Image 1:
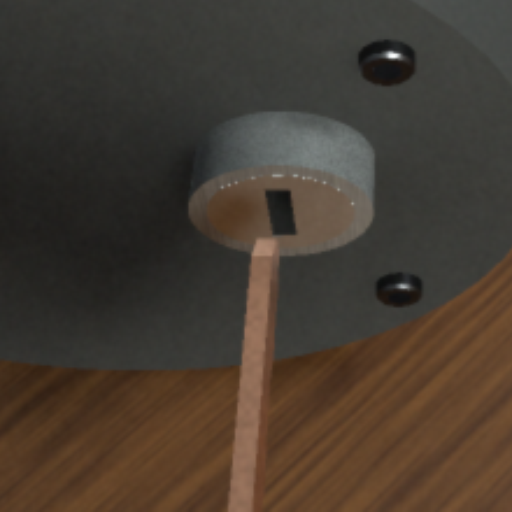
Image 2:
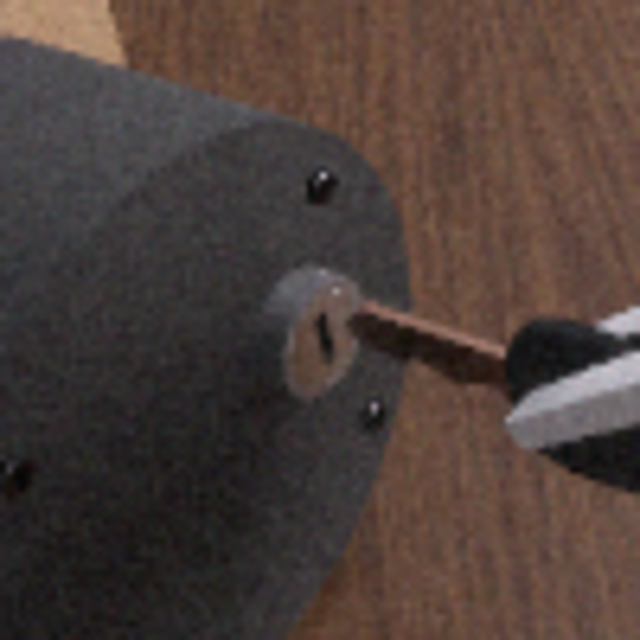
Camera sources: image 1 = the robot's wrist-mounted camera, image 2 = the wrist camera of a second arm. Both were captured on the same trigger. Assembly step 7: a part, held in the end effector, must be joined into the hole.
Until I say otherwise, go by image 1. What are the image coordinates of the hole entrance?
[281, 212]
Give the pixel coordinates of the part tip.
[268, 245]
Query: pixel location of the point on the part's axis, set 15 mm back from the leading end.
[253, 421]
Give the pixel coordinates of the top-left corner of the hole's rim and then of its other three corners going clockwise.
[264, 189], [290, 188], [297, 234], [272, 235]
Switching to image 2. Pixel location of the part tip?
[351, 322]
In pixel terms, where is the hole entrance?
[325, 338]
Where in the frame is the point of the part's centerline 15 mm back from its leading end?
[438, 352]
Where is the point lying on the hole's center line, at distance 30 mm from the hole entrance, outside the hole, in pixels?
[499, 399]
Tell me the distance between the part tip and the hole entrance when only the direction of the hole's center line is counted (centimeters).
0.6
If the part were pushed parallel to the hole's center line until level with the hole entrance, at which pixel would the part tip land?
[316, 310]
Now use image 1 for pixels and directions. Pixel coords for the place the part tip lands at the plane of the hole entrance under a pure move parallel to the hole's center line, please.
[273, 183]
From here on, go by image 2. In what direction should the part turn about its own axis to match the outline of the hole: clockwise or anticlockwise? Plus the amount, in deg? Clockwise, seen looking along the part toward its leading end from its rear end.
1° anticlockwise
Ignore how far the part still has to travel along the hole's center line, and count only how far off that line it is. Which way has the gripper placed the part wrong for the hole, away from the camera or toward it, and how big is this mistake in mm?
Toward the camera, 5 mm.
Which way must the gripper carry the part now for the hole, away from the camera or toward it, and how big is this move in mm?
Away from the camera, 5 mm.
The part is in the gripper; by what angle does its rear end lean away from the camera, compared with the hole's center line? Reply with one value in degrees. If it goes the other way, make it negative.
0
